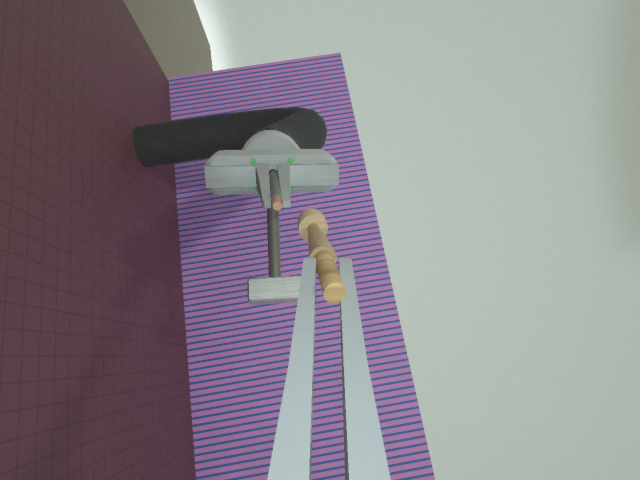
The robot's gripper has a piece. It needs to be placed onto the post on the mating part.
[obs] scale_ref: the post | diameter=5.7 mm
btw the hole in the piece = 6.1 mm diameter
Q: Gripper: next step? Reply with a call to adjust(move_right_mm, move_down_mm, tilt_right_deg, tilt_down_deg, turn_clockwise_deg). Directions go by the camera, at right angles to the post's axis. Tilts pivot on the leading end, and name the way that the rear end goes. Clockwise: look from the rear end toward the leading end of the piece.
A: adjust(-19.1, -6.1, 0, -2, 0)
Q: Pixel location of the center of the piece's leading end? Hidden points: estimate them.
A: (311, 221)
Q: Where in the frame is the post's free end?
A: (277, 206)
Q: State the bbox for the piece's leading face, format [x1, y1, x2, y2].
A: [297, 208, 324, 234]
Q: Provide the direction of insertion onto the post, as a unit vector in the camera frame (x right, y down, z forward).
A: [-0.13, -0.32, 0.94]
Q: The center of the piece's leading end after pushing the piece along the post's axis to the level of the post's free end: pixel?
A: (308, 214)
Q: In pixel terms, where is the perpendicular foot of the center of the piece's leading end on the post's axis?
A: (278, 212)
